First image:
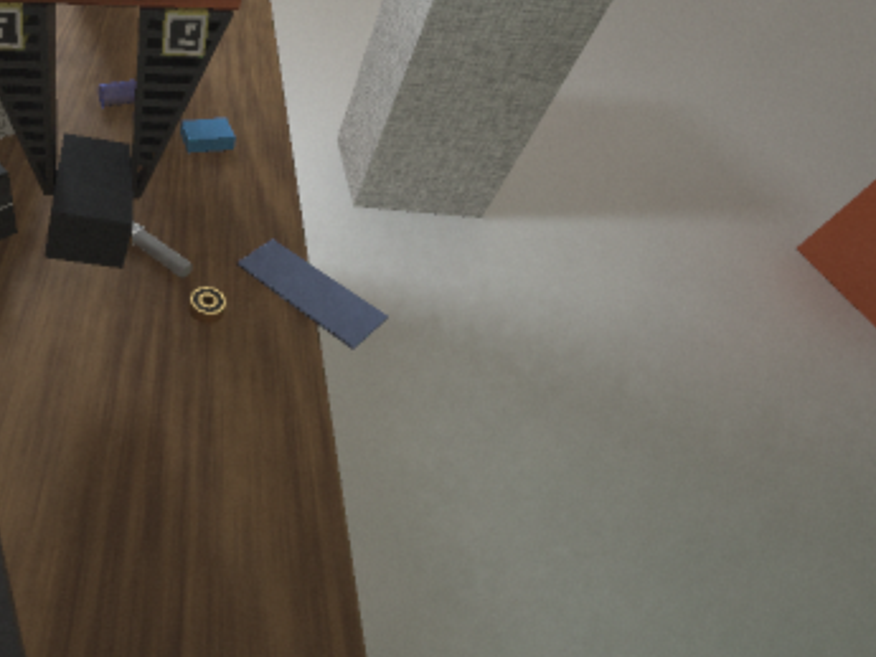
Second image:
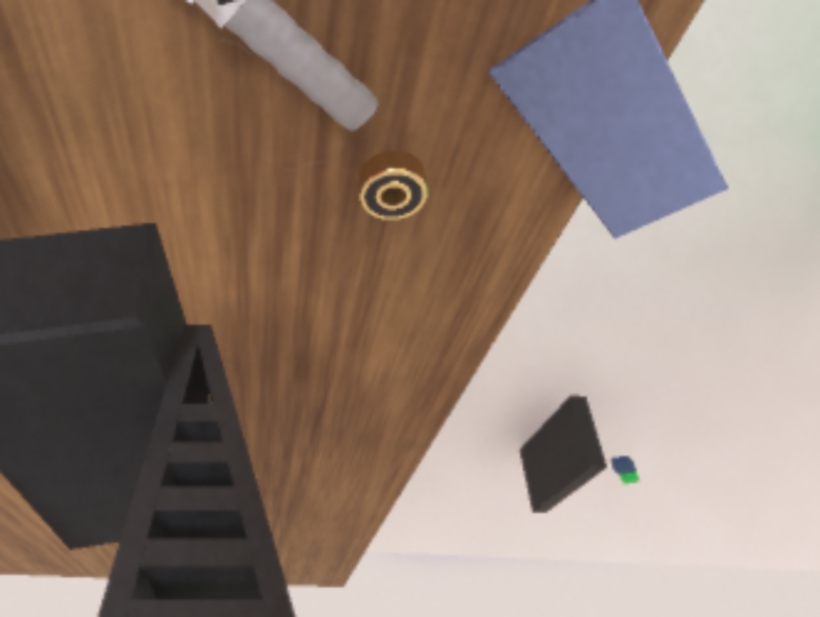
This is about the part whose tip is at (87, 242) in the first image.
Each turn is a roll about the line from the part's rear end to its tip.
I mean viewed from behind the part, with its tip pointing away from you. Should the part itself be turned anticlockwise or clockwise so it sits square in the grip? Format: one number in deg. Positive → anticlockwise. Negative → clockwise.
-8
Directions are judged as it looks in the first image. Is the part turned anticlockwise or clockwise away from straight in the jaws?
clockwise
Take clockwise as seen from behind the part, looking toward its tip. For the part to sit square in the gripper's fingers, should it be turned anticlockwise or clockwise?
clockwise
